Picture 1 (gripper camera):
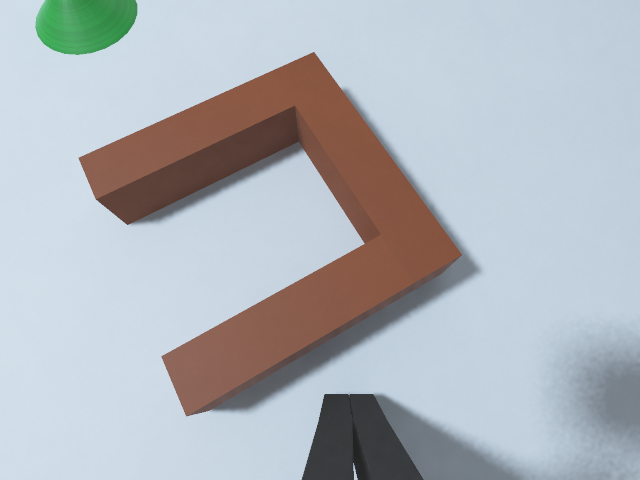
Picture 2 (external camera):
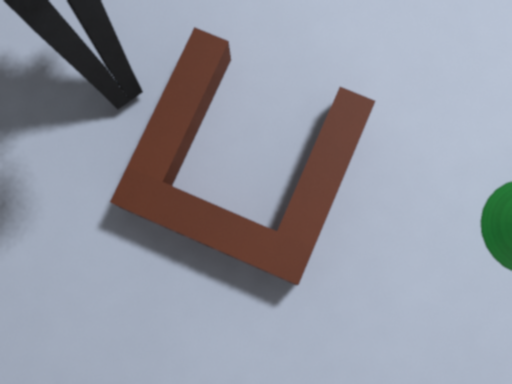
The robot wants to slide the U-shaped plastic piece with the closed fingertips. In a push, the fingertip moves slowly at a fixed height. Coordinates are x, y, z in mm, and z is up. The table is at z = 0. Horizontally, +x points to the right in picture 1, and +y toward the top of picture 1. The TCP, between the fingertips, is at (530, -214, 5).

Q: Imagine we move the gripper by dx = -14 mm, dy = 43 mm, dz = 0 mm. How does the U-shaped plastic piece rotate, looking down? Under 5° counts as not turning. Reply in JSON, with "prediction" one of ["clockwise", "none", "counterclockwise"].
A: {"prediction": "none"}
